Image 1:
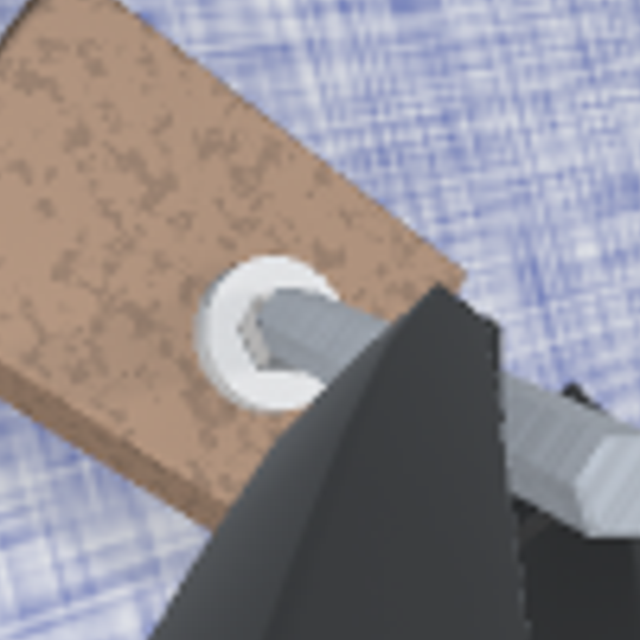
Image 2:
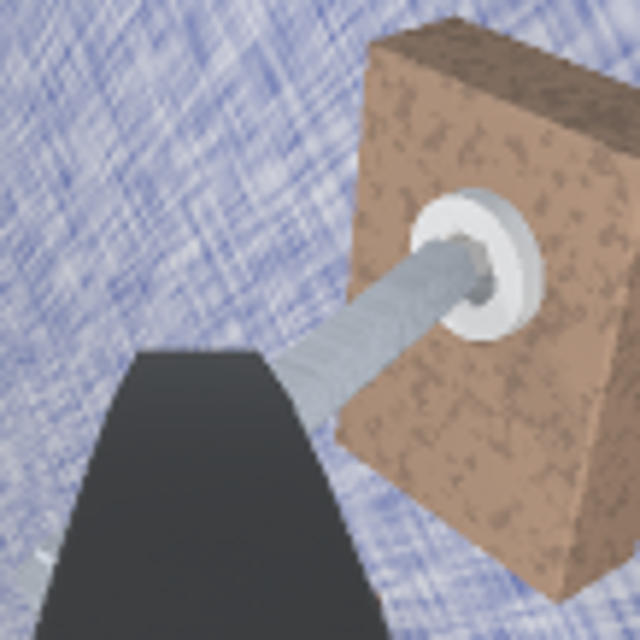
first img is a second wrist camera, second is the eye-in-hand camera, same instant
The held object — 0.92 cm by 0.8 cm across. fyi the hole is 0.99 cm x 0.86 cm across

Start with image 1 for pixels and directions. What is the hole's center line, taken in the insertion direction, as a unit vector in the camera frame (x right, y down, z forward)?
[-0.55, 0.13, 0.82]
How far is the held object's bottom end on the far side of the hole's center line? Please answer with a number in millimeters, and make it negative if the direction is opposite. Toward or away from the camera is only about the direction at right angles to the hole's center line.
1
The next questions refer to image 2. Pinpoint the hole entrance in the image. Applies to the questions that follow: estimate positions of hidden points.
[464, 270]
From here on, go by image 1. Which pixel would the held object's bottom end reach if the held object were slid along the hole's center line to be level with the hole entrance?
[284, 322]
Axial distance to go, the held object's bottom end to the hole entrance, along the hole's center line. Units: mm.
1 mm
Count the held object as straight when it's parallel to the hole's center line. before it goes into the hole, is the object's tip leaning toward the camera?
no
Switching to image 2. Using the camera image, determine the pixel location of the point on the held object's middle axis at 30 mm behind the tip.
[328, 368]
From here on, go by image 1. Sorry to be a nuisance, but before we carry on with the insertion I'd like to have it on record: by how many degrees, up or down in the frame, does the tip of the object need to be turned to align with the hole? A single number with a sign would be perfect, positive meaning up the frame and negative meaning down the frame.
-15°
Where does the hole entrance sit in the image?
[279, 332]
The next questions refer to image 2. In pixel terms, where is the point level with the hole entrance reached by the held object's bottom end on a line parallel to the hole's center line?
[455, 266]
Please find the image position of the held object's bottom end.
[447, 269]
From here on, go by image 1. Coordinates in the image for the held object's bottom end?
[289, 320]
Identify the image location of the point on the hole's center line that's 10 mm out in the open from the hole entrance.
[317, 321]
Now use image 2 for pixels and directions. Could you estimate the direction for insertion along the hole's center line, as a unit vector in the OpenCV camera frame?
[0.81, -0.34, 0.48]
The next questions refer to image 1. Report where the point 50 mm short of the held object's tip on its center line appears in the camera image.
[469, 409]
